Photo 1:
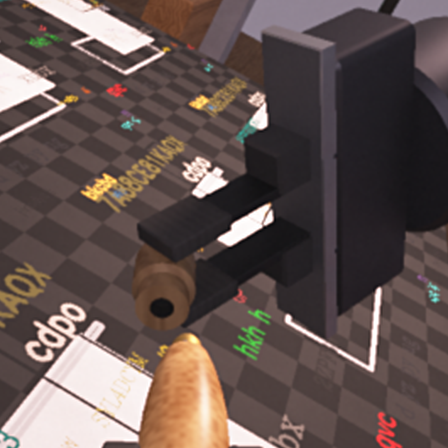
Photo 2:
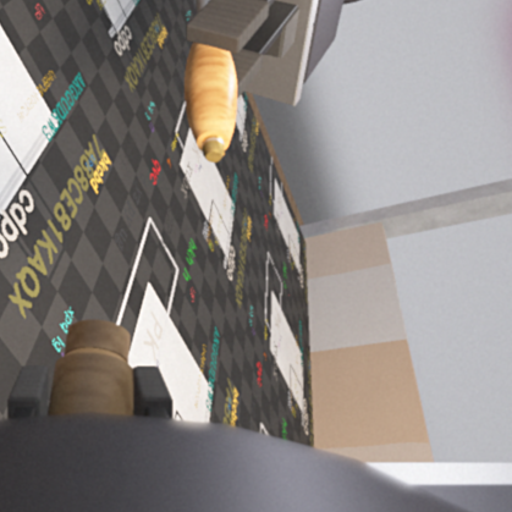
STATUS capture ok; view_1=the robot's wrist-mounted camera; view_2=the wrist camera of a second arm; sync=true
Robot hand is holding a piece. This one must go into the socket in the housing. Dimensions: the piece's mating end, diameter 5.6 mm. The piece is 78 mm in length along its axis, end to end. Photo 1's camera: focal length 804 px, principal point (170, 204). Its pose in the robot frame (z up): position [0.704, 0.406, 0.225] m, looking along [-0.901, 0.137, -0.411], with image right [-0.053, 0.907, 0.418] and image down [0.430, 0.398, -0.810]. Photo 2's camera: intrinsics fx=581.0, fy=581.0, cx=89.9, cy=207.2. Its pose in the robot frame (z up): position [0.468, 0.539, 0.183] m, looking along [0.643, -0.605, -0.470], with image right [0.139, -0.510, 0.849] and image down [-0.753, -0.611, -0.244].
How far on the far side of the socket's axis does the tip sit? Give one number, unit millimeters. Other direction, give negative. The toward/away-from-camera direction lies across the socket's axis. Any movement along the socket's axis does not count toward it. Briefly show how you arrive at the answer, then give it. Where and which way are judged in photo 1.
Photo 1: tip at (186, 341), socket at (161, 308)
Photo 2: tip at (213, 157), socket at (98, 335)
Let g be the gap along the axis, d the offset away from photo 1's camera, and s the offset to the right in photo 1
s ≈ 5.8 mm
In photo 1 it looks 5.9 mm out along the axis: 0.57 g + 0.82 d - 0.02 s = 5.9
In photo 2 it looks 47.9 mm out along the axis: 0.89 g - 0.09 d + 0.45 s = 47.9
Solving: g = 48.2 mm, d = -26.2 mm
Answer: -26.2
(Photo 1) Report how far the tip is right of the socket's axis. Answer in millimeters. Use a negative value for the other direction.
5.8
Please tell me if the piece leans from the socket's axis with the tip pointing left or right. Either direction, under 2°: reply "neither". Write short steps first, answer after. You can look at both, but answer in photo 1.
Tip at (186, 341)
20 mm back along its center line: (184, 415)
If it were straight, that would be at (184, 414)
The difference has a component of 0.4 px right
At about 5.97 px/mm, that's 0.4 / 5.97 = 0.1 mm
Its rear end leans asin(0.1 / 20) = 0° that way
Answer: neither
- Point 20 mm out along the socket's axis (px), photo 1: (158, 356)
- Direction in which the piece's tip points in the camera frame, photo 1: [0.03, -0.46, 0.89]
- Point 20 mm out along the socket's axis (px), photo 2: (106, 260)
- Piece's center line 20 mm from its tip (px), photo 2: (211, 106)
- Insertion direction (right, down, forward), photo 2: [-0.11, 0.76, -0.64]
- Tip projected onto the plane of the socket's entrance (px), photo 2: (220, 324)
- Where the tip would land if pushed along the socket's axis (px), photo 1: (190, 220)
